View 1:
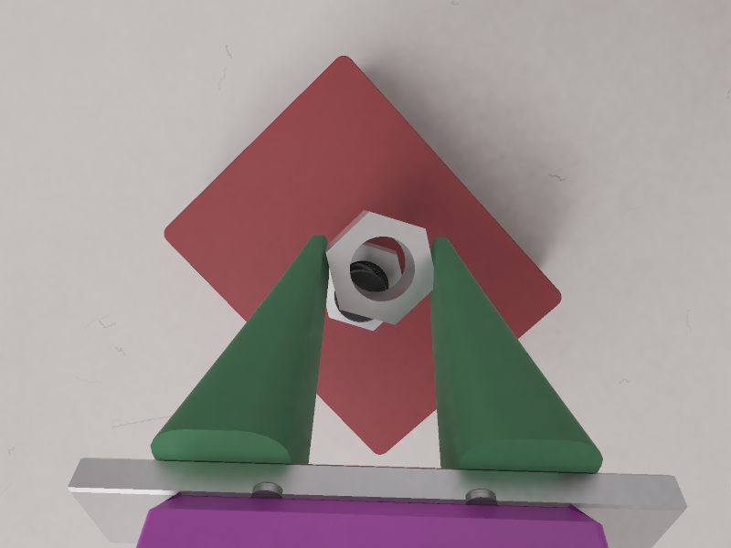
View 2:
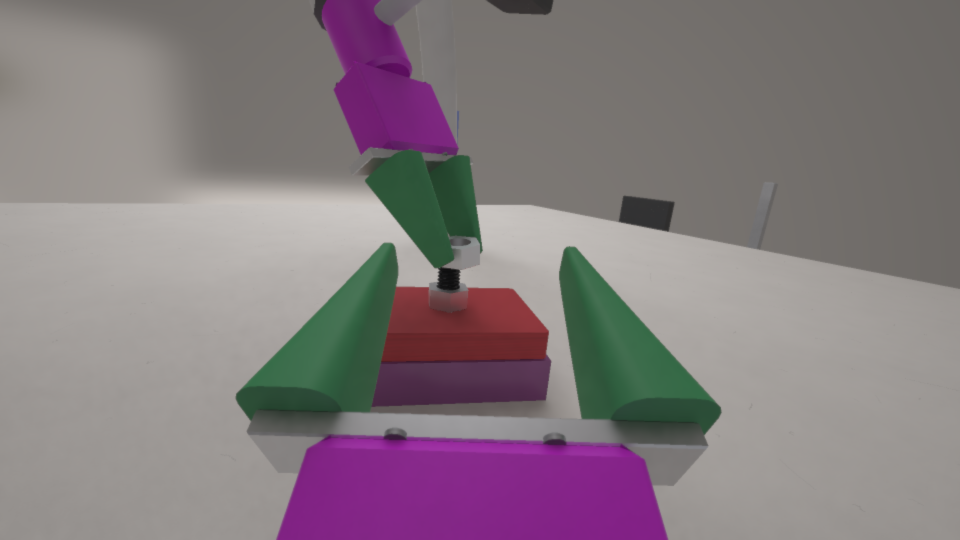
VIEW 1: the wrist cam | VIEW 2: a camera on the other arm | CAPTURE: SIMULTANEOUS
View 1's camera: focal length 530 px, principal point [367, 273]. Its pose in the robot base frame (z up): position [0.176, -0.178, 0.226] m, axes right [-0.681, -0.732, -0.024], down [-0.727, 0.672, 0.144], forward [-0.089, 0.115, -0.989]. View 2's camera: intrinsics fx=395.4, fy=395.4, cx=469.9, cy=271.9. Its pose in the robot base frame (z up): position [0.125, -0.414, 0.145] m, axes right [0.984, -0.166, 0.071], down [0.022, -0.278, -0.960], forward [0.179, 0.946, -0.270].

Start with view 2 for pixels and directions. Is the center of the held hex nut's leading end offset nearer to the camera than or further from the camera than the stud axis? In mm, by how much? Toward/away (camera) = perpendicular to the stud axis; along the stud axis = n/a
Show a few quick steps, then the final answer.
Leading end at [458, 261], stud at [449, 262]
Gap along the axis ≈ 3.4 mm
Pushed straight on, it lands at [458, 266]
Its miss has a component of 3.5 px nearer to the camera
Scale that way ≈ 0.38 px/mm
Offset = 3.5 / 0.38 = 9.2 mm
Answer: Nearer, 9.2 mm

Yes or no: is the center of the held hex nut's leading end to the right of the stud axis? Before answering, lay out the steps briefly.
Leading end at [458, 261], stud at [449, 262]
Gap along the axis ≈ 3.4 mm
Pushed straight on, it lands at [458, 266]
Its miss has a component of 8.8 px to the right
Scale that way ≈ 1.5 px/mm
Offset = 8.8 / 1.5 = 5.9 mm
Answer: Yes

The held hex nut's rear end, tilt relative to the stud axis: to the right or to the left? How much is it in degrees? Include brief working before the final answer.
Leading end at [458, 261]
10 mm back along its center line: [458, 247]
If it were straight, that would be at [459, 247]
The difference has a component of 1.2 px to the left
At about 1.54 px/mm, that's 1.2 / 1.54 = 0.8 mm
Its rear end leans asin(0.8 / 10) = 5° that way, so its leading end points to the right
Answer: Left, 5 degrees

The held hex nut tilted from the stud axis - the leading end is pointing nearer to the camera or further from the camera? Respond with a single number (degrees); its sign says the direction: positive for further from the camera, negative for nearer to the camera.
6
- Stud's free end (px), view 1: [360, 296]
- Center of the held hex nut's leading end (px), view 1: [375, 262]
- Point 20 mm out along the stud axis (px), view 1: [357, 311]
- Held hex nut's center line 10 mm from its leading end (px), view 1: [380, 267]
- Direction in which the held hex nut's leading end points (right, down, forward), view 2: [0.00, 0.93, 0.37]
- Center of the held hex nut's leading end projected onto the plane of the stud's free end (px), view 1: [376, 261]
